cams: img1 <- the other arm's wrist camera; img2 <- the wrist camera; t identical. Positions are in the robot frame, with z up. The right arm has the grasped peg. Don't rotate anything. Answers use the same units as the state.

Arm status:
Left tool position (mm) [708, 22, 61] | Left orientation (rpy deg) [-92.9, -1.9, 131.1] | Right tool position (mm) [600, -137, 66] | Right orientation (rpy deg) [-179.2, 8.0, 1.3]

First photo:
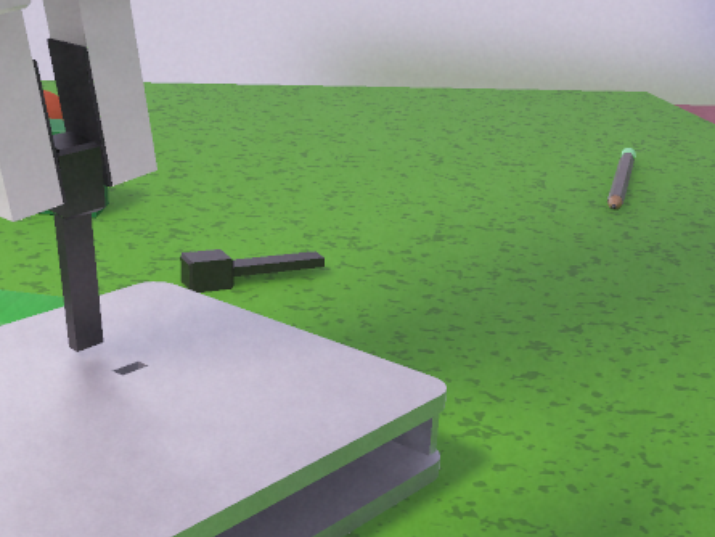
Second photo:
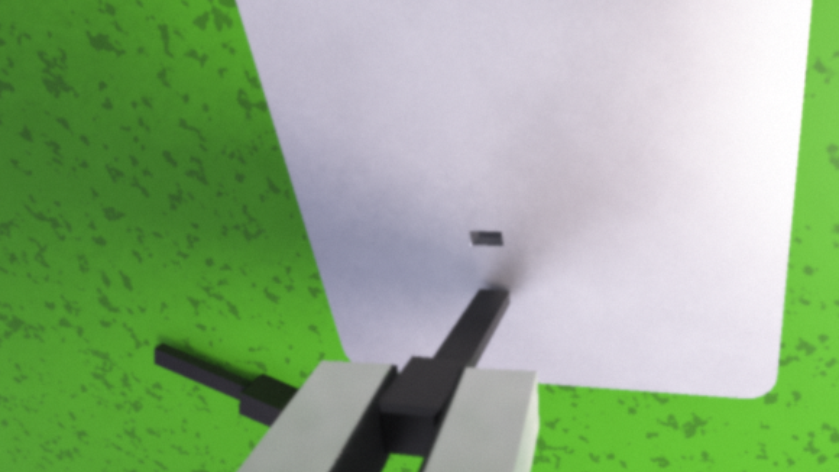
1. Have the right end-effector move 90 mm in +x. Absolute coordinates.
[690, -137, 66]
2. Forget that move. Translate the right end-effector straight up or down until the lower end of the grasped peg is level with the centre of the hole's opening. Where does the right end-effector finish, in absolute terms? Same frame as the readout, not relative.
[600, -137, 64]
